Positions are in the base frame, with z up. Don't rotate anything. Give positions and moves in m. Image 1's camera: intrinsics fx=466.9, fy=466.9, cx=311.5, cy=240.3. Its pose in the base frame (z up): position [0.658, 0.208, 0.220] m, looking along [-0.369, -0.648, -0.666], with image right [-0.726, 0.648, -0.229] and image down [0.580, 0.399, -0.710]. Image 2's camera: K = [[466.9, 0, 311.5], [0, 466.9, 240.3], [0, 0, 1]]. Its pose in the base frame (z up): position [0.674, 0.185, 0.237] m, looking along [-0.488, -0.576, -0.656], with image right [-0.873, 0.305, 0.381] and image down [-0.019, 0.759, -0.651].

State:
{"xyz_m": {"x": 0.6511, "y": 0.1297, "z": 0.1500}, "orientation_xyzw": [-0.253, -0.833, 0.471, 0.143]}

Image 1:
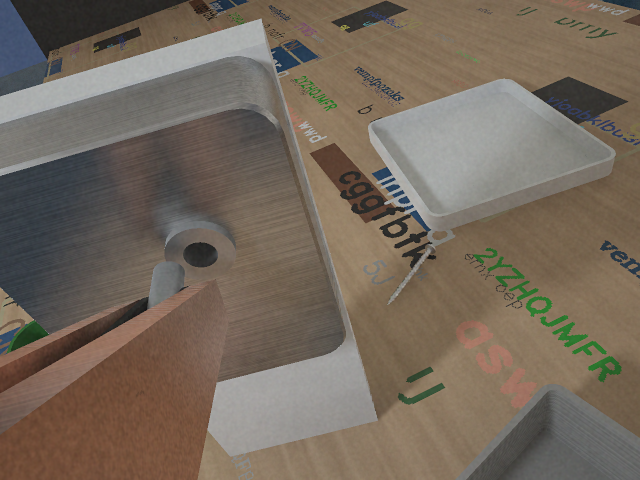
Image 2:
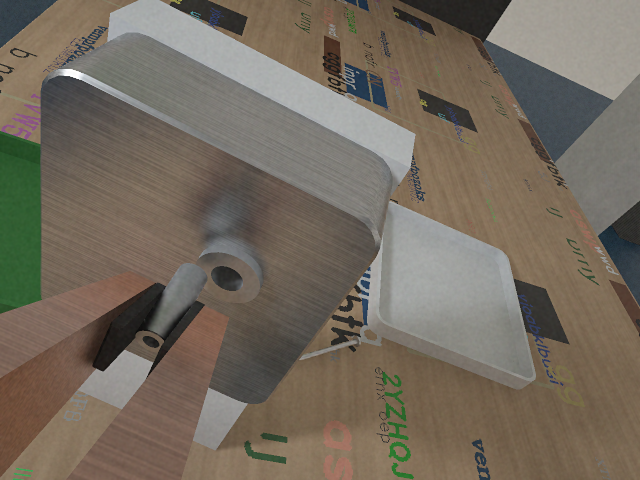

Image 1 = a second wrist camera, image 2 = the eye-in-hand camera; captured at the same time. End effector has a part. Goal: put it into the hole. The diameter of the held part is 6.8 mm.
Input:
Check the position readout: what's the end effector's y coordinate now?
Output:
0.1297
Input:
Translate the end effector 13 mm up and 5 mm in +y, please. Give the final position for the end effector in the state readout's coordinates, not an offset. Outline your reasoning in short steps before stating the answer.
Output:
Now at {"x": 0.6511, "y": 0.1297, "z": 0.1500}
Move by {"x": 0.0000, "y": 0.0050, "z": 0.0130}
x: 0.6511 + 0.0000 = 0.6511
y: 0.1297 + 0.0050 = 0.1347
z: 0.1500 + 0.0130 = 0.1630
Final answer: {"x": 0.6511, "y": 0.1347, "z": 0.1630}
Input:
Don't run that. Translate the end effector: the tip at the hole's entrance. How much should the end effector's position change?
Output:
{"x": -0.0077, "y": 0.0010, "z": -0.0005}
